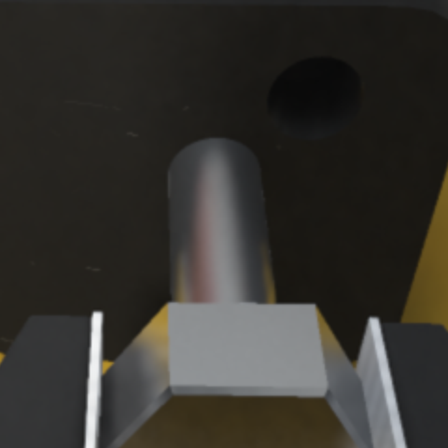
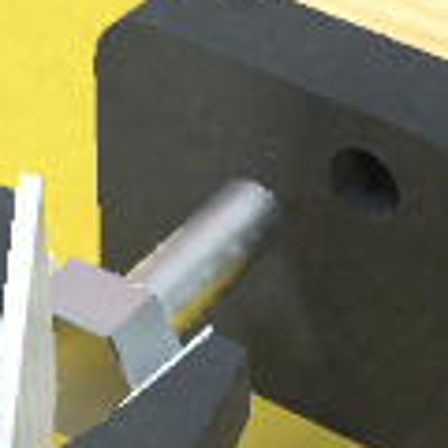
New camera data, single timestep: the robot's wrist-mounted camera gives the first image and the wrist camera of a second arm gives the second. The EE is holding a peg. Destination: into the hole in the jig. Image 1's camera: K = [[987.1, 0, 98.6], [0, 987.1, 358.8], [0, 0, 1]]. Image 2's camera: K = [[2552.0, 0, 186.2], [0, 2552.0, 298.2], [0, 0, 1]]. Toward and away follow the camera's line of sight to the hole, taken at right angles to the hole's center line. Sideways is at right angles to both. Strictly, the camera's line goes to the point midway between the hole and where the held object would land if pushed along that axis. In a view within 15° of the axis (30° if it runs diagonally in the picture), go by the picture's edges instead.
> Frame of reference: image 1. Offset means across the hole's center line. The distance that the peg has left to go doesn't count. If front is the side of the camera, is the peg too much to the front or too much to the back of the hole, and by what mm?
Too much to the back, 2 mm.
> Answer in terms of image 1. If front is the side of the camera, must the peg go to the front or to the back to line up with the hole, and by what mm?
To the front, 2 mm.
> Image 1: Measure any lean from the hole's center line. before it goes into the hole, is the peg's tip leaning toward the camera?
yes
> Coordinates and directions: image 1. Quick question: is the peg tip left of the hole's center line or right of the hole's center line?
Left
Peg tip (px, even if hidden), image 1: [213, 167]
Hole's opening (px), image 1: [315, 99]
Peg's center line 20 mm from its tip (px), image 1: [222, 294]
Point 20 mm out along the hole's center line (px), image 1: [337, 210]
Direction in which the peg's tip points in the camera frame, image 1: [0.03, -0.76, 0.65]
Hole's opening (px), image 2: [363, 185]
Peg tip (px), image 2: [260, 206]
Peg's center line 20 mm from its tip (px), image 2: [171, 289]
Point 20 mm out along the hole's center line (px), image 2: [275, 262]
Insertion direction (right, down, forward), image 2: [0.59, -0.51, 0.62]
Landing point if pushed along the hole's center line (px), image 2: [289, 182]
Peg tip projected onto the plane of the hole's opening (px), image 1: [210, 132]
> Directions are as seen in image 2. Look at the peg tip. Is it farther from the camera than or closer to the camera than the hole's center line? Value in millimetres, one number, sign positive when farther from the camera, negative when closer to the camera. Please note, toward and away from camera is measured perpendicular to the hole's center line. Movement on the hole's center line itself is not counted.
10
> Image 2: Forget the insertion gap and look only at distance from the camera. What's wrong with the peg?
Too far from the camera.
